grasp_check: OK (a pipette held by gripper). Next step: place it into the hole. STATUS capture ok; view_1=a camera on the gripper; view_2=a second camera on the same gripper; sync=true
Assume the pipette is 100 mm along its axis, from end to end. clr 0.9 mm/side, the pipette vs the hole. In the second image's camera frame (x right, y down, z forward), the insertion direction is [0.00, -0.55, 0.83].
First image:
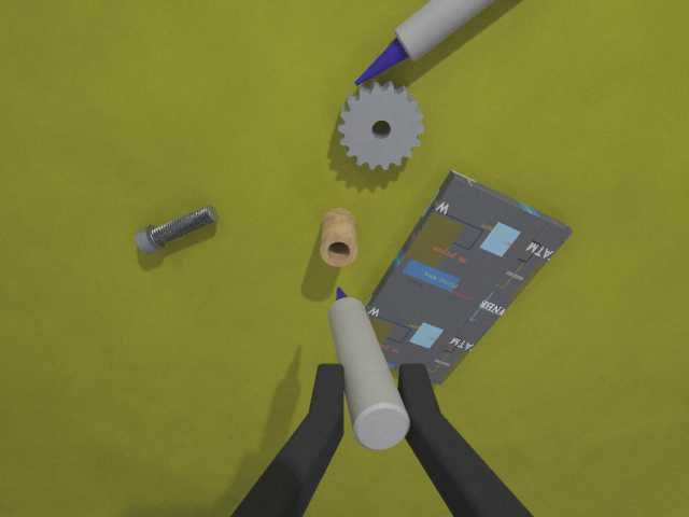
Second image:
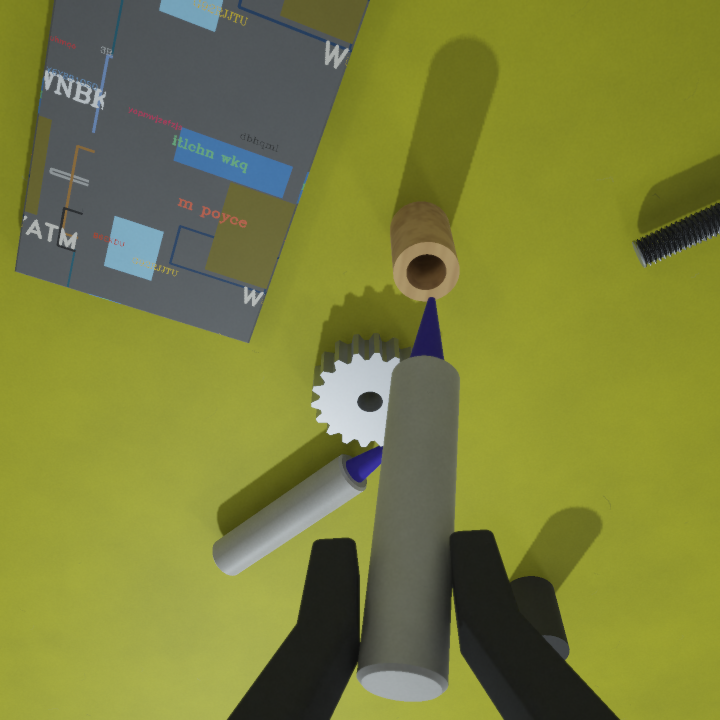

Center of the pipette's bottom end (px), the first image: (338, 289)
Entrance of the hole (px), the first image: (338, 251)
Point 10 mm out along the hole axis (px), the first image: (338, 262)
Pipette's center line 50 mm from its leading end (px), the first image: (355, 341)
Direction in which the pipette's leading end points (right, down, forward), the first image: [-0.14, -0.34, 0.93]
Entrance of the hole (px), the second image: (426, 272)
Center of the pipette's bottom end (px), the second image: (431, 299)
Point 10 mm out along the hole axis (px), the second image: (428, 288)
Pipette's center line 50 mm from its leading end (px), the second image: (419, 456)
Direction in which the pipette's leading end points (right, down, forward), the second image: [0.12, -0.74, 0.67]
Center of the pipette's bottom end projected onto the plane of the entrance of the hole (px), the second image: (424, 256)
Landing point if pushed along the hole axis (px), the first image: (339, 259)
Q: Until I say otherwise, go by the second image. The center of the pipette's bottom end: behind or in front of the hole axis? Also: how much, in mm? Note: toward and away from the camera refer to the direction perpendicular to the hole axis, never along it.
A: In front, 5.2 mm
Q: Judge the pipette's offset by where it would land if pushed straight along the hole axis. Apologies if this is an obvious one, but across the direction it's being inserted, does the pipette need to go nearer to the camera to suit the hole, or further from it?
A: further
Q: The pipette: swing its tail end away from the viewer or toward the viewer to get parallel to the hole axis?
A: Toward
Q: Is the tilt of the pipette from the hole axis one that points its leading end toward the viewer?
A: Yes
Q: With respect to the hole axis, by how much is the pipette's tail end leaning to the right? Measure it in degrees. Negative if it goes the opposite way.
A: -9
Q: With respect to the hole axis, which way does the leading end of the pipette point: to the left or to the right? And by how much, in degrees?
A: Right, 9°
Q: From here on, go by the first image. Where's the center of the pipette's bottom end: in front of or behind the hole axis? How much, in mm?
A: Behind, 5.2 mm
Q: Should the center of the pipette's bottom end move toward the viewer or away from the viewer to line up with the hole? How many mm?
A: Toward, 5.2 mm
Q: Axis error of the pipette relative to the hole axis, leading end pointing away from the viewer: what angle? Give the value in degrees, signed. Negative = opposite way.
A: 14
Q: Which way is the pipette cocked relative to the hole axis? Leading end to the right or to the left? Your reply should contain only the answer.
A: Left
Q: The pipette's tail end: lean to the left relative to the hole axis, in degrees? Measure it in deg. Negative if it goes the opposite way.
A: -7
